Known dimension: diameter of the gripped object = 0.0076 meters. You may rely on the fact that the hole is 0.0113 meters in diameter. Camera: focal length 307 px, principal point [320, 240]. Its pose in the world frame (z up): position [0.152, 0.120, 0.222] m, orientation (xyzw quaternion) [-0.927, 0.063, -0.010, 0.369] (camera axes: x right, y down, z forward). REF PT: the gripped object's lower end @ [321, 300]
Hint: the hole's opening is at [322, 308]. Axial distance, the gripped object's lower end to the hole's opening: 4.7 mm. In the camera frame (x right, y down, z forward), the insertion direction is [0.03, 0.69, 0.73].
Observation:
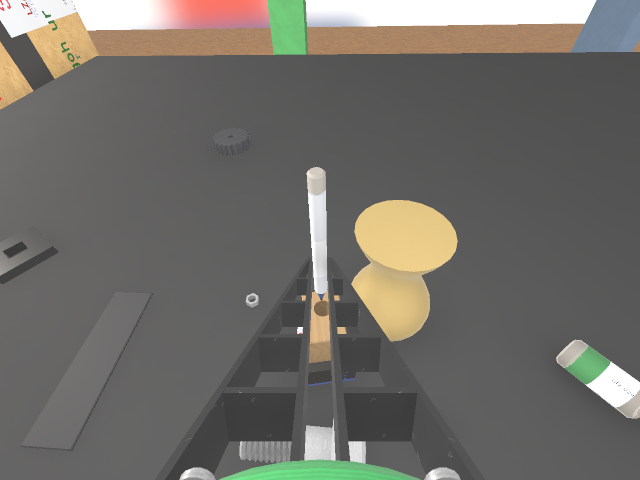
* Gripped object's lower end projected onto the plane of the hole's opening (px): [321, 304]
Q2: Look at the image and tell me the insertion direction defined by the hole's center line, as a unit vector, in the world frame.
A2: [0.00, 0.00, -1.00]
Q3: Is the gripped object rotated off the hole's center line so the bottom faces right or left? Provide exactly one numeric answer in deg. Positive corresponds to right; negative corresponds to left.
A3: 0
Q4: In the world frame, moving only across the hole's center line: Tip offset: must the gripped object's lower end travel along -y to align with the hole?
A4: Yes
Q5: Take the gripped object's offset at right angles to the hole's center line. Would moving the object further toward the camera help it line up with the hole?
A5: Yes
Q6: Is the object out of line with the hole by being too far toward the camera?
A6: No
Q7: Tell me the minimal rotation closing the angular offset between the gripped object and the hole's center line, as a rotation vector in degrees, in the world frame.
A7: [0, 0, 0]
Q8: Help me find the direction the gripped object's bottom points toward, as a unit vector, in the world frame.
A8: [0.00, 0.00, -1.00]
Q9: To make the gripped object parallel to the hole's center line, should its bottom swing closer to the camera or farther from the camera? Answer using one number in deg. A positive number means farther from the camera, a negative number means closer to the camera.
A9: 0
